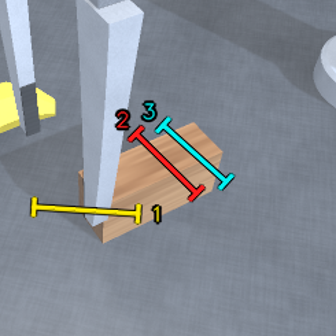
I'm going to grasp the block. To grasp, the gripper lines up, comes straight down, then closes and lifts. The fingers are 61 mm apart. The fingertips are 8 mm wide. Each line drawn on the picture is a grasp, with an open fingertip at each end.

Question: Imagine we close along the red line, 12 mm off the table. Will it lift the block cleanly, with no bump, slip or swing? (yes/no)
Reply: yes
